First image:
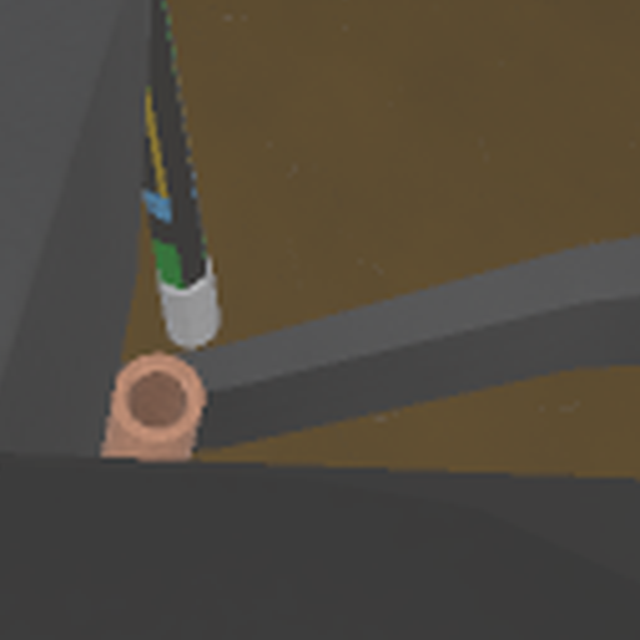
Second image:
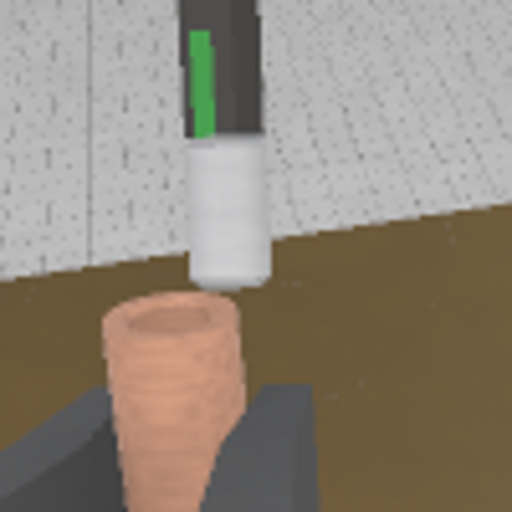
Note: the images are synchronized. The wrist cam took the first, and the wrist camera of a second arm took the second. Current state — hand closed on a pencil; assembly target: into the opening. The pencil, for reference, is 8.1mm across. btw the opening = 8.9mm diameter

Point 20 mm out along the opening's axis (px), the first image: (176,313)

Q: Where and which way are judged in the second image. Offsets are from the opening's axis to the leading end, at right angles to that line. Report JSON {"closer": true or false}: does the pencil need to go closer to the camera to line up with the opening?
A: {"closer": false}
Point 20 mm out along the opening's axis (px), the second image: (147,129)
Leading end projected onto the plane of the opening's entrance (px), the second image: (236,331)

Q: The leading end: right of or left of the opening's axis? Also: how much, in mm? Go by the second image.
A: 6.5 mm right
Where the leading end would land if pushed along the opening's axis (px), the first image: (189,346)

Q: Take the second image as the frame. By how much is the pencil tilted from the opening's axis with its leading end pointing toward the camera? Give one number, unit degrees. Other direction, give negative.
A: 14

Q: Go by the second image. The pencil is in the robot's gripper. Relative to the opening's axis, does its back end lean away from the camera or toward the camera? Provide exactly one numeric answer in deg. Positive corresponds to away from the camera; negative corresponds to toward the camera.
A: 14
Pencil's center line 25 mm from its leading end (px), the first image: (176,223)
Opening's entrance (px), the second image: (169,314)

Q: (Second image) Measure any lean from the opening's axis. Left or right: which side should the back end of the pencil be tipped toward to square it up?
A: Left
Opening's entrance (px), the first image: (158,396)
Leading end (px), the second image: (231,285)
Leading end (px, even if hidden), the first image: (194,326)

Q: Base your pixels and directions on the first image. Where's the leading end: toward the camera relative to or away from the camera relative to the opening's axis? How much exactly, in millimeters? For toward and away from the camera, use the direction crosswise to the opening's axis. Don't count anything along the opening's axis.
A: 9.1 mm away

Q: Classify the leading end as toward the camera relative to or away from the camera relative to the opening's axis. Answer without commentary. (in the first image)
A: Away
